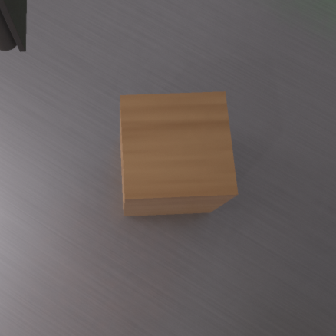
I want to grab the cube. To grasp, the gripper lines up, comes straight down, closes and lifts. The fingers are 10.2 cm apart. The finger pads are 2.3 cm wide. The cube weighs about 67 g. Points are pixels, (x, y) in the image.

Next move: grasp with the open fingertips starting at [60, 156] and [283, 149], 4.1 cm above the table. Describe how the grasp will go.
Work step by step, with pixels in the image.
Way in: clear.
The fingers overlap it by 0.7 cm from their tips.
Width at the pads: 4.7 cm
Once gripped, the pads press on it head-on.
Weight: about 67 g
Center of mass: [169, 159], 0.2 cm horizontally from the middle of where it's gripped
The pads can hold that.
Answer: It's held firmly, and lifts cleanly.
